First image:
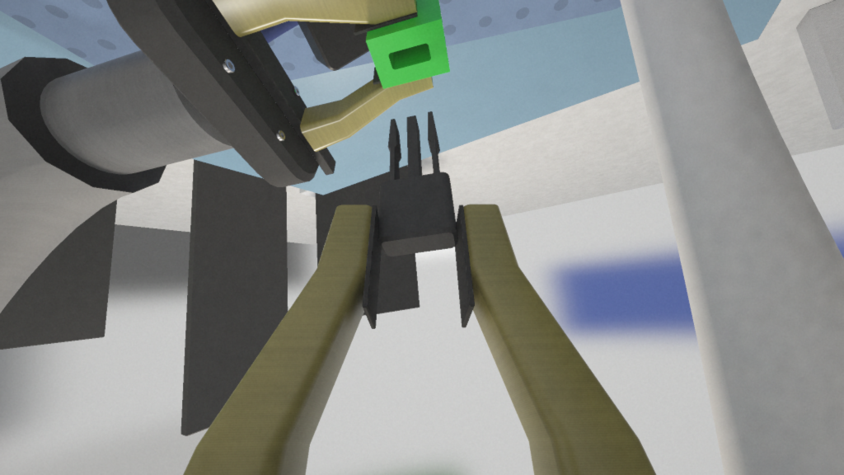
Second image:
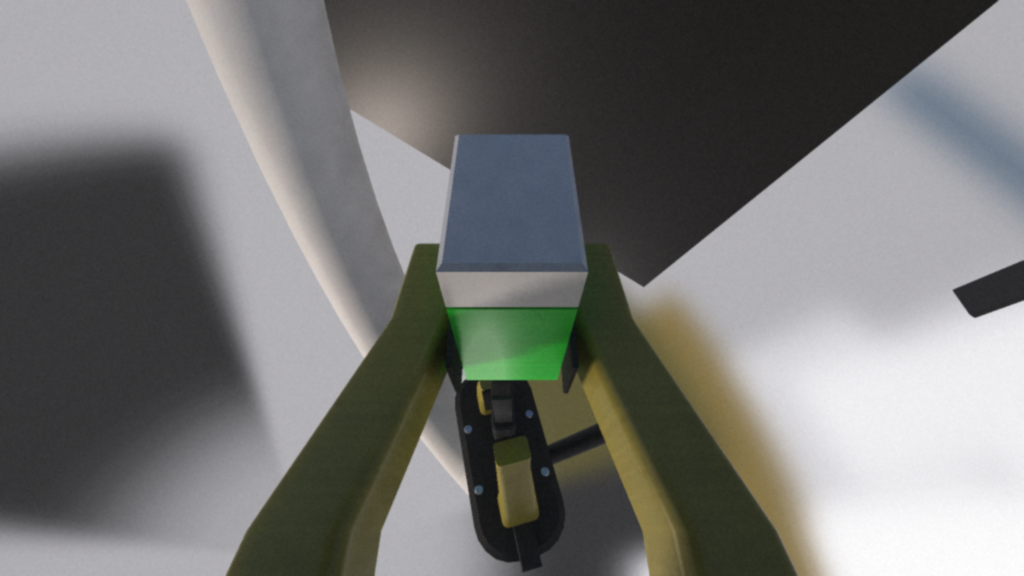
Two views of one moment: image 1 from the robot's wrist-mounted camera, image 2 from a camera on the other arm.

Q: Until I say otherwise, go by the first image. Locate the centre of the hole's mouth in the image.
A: x=409, y=56

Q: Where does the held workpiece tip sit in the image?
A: x=413, y=123

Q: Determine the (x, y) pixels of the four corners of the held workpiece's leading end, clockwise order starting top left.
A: x=390, y=119, x=432, y=111, x=435, y=126, x=395, y=134

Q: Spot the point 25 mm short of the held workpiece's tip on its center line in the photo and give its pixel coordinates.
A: x=415, y=173

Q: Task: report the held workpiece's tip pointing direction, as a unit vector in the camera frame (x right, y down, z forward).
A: [-0.04, -0.82, 0.56]

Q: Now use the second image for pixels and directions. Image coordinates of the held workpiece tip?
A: x=500, y=377

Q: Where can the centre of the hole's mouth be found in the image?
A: x=512, y=320

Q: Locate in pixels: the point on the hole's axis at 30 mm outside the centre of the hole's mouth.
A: x=511, y=367

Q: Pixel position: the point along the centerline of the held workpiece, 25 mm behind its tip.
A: x=502, y=399

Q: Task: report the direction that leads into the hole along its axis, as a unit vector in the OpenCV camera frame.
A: [0.00, -0.56, -0.83]

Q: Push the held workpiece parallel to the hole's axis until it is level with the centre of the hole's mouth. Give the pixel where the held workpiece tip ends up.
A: x=496, y=321

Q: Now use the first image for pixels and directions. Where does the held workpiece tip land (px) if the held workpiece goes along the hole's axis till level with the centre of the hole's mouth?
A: x=412, y=65

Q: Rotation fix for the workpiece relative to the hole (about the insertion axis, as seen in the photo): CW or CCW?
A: CCW

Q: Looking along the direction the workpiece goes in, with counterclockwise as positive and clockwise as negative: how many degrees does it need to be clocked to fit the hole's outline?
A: 3°

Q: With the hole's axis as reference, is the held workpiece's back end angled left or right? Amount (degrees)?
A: 1° right

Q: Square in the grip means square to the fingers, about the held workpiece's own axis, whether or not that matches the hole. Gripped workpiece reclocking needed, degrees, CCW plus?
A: -11°

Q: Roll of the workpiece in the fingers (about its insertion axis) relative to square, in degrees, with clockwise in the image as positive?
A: -11°

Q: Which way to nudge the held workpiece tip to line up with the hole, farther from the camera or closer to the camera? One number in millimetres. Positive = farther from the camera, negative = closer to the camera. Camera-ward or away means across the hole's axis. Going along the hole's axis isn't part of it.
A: -4

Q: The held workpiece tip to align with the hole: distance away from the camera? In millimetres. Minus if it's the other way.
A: -4
